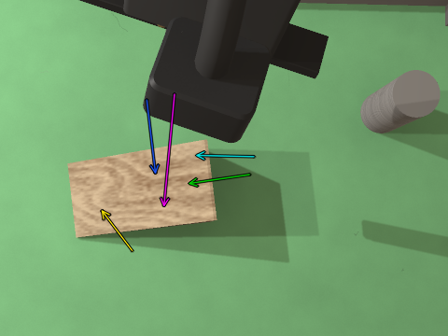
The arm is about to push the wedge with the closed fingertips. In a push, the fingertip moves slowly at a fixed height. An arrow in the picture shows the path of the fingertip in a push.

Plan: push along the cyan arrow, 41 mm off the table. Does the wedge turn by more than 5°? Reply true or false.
true

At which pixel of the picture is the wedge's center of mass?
[159, 189]

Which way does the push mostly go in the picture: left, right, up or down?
left
